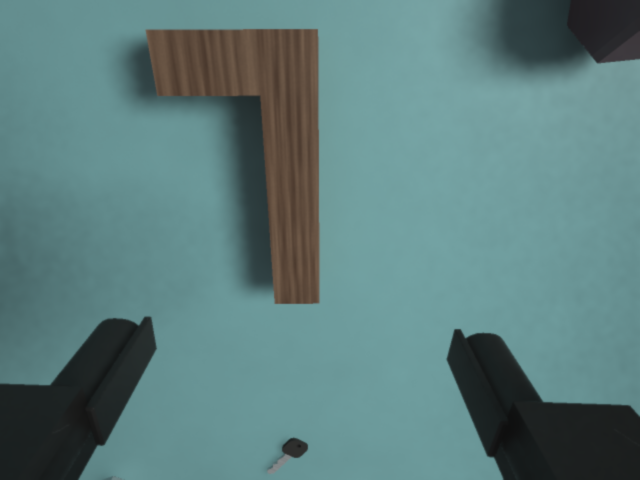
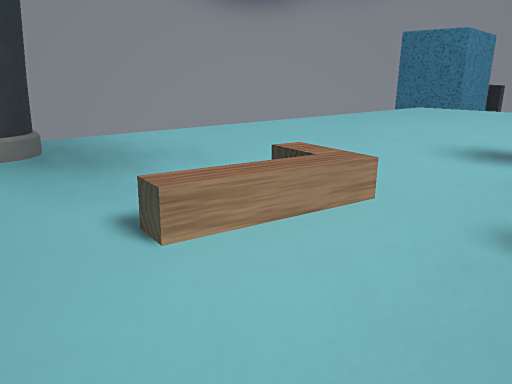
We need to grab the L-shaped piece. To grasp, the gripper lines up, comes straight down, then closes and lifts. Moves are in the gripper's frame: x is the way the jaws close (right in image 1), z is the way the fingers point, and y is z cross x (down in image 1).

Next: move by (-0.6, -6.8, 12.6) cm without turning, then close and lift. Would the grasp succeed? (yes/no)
no

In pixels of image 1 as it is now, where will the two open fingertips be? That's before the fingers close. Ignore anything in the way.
(227, 23) and (379, 33)
